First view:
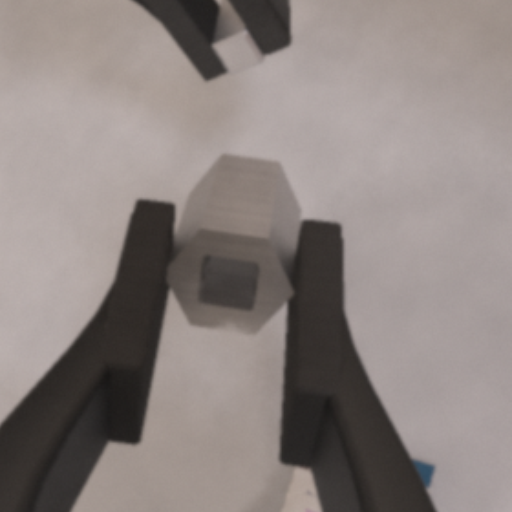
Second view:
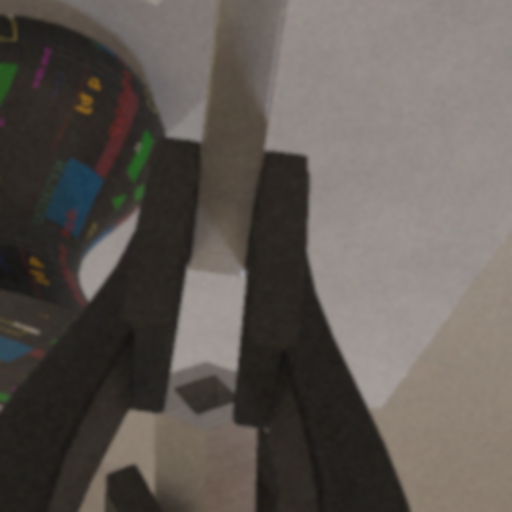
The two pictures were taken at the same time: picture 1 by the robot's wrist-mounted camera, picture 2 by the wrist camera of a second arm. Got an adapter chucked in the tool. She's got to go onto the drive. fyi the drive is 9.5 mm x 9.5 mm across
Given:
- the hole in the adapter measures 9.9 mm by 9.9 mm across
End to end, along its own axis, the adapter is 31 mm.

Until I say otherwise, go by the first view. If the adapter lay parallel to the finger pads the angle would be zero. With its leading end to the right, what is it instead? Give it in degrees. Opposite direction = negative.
3

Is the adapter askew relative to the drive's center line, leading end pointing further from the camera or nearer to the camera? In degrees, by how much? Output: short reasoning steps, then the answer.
If it were straight, the adapter would be seen about 42° from end-on
It's seen about 28° from end-on
Its tail end leans 42 - 28 = 14° nearer to the camera, so its leading end points further from the camera
Final answer: 14° further

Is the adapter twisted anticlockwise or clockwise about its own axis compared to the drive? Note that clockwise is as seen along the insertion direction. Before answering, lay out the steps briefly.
Across its leading end, its midline runs from (192, 193) to (298, 208)
Matched to the drive, that would run from (199, 220) to (293, 181)
So it's rolled about 34° clockwise
Final answer: clockwise

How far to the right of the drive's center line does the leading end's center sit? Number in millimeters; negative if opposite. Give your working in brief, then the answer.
Leading end at (245, 201), drive at (238, 55)
Gap along the axis ≈ 43.3 mm
Pushed straight on, it lands at (258, 81)
Its miss has a component of 24.1 px to the right
Scale that way ≈ 4.23 px/mm
Offset = 24.1 / 4.23 = 5.7 mm
Final answer: 5.7

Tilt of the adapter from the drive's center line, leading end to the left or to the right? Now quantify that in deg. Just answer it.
3° right

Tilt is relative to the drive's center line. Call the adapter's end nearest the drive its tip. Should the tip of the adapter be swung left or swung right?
It should be swung left.

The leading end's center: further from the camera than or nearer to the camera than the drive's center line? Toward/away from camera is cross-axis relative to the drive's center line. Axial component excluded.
further

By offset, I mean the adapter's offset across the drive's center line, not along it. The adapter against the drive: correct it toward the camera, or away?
toward the camera
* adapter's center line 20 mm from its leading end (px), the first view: (234, 251)
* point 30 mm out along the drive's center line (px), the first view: (226, 133)
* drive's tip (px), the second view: (218, 258)
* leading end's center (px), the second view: (206, 394)
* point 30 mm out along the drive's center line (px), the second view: (202, 380)
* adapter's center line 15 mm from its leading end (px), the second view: (205, 456)
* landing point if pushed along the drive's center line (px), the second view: (228, 226)
